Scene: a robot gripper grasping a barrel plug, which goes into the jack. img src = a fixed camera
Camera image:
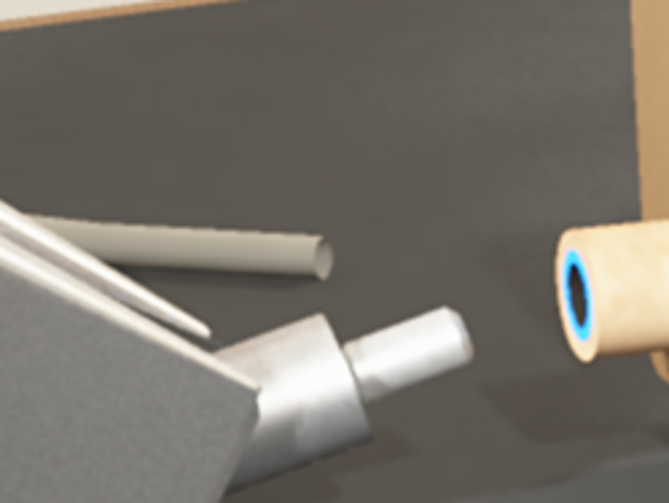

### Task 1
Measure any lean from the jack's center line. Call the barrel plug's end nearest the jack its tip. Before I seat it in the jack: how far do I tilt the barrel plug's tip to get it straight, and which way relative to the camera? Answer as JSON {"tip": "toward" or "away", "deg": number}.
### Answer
{"tip": "away", "deg": 11}
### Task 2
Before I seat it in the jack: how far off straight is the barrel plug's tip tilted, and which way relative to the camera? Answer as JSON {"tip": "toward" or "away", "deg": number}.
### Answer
{"tip": "toward", "deg": 11}
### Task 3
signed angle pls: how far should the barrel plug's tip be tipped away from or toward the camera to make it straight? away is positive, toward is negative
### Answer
+11°
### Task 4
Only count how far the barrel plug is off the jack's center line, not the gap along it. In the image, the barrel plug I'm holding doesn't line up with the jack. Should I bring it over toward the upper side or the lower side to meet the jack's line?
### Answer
upper
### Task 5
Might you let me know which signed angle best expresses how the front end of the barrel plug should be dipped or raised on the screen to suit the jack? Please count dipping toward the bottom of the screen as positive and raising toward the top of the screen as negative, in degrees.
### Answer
+14°
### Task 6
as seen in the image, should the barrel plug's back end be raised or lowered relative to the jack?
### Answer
it should be raised.
